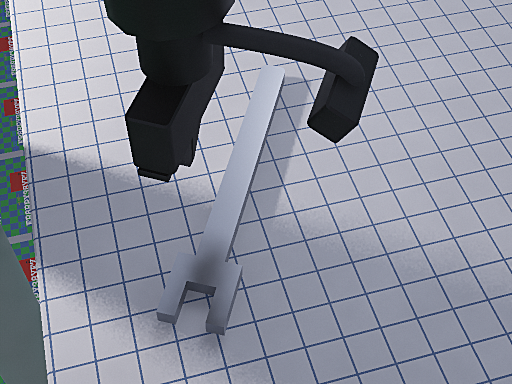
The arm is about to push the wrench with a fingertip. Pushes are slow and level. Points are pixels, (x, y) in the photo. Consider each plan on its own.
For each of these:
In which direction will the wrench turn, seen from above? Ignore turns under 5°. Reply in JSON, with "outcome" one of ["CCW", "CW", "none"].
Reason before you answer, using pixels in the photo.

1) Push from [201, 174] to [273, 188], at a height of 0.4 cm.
Center of mass: [234, 191]
Looking along the push, its line passes 1.4 cm left of the center of mass.
Pushing on the left turns it clockwise.
Answer: {"outcome": "CW"}

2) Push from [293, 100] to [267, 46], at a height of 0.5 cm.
Center of mass: [234, 191]
Looking along the push, its line passes 8.8 cm right of the center of mass.
The fingertip meets that side 59° from head-on, so it slides along it, and the force ends up near the center of mass.
Answer: {"outcome": "none"}

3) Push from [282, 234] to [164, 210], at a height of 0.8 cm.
Center of mass: [234, 191]
Looking along the push, its line passes 3.6 cm left of the center of mass.
Pushing on the left turns it clockwise.
Answer: {"outcome": "CW"}

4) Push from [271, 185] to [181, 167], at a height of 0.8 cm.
Center of mass: [234, 191]
Looking along the push, its line passes 1.4 cm right of the center of mass.
Pushing on the right turns it counterclockwise.
Answer: {"outcome": "CCW"}

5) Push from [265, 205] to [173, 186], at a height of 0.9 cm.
Center of mass: [234, 191]
Looking along the push, its line passes 0.9 cm left of the center of mass.
Pushing on the left turns it clockwise.
Answer: {"outcome": "CW"}
